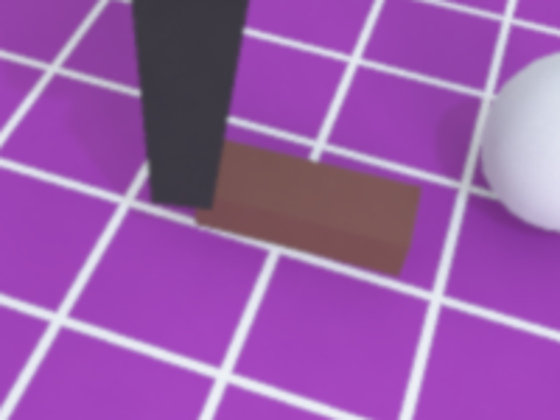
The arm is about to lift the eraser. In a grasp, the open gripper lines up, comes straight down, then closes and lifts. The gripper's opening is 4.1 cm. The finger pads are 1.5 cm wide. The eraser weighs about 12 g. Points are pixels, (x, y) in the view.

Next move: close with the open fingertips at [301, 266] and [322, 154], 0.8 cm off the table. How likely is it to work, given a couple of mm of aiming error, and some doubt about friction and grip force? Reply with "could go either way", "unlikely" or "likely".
likely
